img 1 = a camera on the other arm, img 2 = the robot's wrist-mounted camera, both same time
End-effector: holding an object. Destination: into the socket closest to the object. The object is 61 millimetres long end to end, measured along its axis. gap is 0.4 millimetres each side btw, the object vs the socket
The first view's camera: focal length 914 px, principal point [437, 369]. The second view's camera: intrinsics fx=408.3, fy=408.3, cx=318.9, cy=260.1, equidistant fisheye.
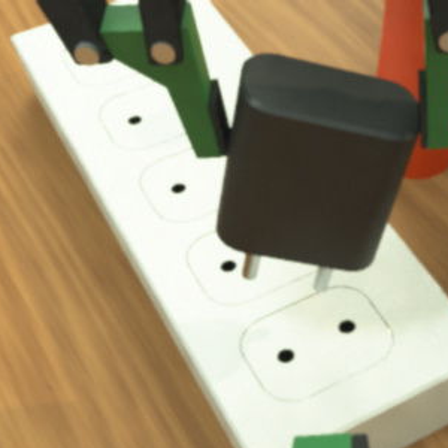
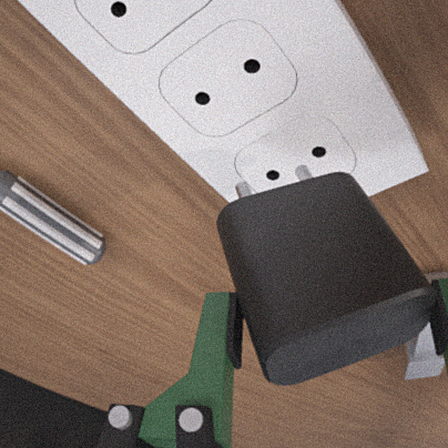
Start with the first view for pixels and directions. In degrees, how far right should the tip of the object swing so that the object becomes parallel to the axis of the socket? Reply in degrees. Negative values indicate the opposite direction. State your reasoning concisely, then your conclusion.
Tip at [284, 281]
50 mm back along its center line: [323, 133]
If it were straight, that would be at [251, 135]
The difference has a component of 70.4 px right
At about 4.46 px/mm, that's 70.4 / 4.46 = 15.8 mm
Its tail end leans asin(15.8 / 50) = 18° that way, so its tip points left
Answer: 18

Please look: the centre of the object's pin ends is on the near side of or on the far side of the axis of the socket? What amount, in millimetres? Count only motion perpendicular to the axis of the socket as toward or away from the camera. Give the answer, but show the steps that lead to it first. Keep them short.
The first view: tip at [284, 281], socket at [316, 341]
The second view: tip at [271, 177], socket at [295, 163]
Let g be the gap along the axis, d the offset away from the first view's camera, and s the offset to the right in the first view
s ≈ -5.2 mm
In the first view it looks 17.3 mm out along the axis: 0.61 g + 0.79 d + 0.01 s = 17.3
In the second view it looks 4.0 mm out along the axis: 0.63 g - 0.76 d - 0.19 s = 4.0
Solving: g = 16.2 mm, d = 9.5 mm
Answer: 9.5 mm to the far side

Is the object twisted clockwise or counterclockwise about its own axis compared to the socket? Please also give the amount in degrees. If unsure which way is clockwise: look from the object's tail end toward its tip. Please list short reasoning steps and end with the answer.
Across its tip, its midline runs from [240, 274] to [327, 288]
Matched to the socket, that would run from [244, 290] to [322, 273]
So it's rolled about 29° clockwise
Answer: 29 deg clockwise

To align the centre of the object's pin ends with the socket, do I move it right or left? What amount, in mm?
5.2 mm right
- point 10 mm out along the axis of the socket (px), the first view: [312, 318]
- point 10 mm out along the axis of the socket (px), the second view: [295, 182]
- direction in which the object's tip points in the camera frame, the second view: [-0.36, -0.70, 0.62]
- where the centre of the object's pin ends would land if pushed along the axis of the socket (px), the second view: [273, 146]
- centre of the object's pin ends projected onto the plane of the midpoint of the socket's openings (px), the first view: [292, 319]

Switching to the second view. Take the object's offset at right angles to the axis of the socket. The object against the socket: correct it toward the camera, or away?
away

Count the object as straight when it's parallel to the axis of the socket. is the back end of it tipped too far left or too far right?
right
